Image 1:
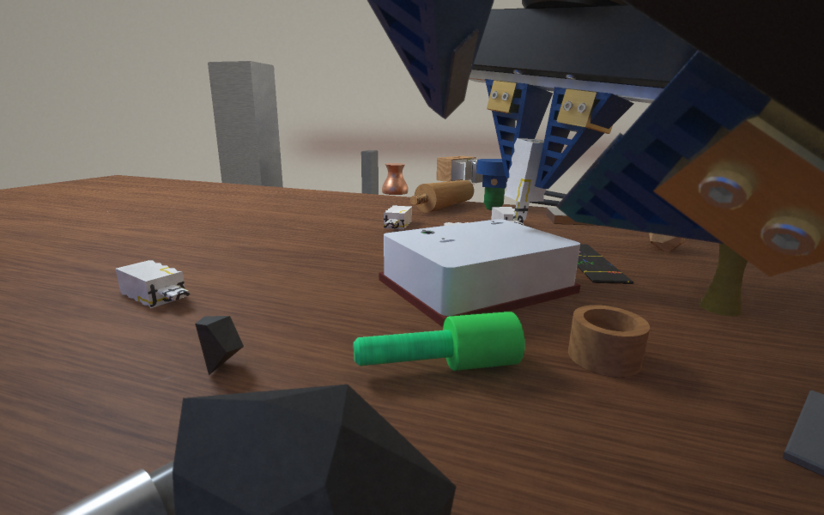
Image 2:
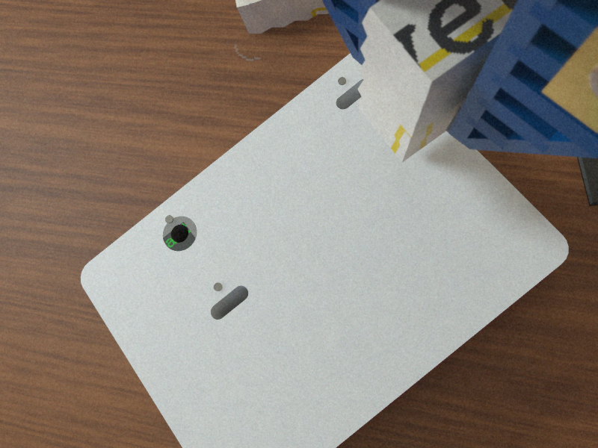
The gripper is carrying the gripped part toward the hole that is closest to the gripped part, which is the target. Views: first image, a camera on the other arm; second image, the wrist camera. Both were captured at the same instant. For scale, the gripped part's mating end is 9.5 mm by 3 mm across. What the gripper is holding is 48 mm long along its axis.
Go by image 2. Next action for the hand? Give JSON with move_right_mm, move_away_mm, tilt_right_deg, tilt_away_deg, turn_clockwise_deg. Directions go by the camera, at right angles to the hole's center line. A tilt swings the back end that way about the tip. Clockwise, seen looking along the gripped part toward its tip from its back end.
{"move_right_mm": -11.8, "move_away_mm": 13.7, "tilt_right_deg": -6, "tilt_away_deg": 5, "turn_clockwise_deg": -3}
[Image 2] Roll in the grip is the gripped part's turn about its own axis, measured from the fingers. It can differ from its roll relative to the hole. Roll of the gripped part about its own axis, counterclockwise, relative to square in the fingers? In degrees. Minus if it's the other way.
-13
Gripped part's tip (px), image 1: (519, 219)
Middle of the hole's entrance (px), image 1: (497, 223)
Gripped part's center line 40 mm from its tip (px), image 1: (533, 155)
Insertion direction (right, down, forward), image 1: [-0.02, 0.95, 0.31]
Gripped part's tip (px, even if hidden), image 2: (409, 130)
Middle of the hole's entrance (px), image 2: (354, 94)
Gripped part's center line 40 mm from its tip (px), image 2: (441, 38)
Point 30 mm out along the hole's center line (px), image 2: (340, 19)
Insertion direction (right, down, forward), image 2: [0.18, 0.25, 0.95]
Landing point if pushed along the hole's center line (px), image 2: (408, 140)
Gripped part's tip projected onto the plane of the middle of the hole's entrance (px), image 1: (518, 228)
